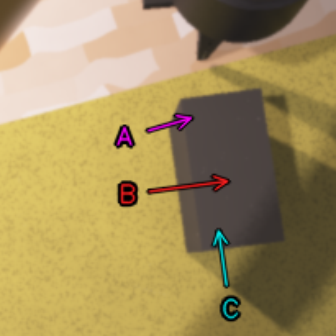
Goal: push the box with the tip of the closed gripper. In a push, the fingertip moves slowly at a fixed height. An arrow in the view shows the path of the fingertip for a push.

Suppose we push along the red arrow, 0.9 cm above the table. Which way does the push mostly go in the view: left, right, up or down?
right

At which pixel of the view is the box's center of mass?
(220, 177)

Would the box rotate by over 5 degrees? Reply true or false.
false
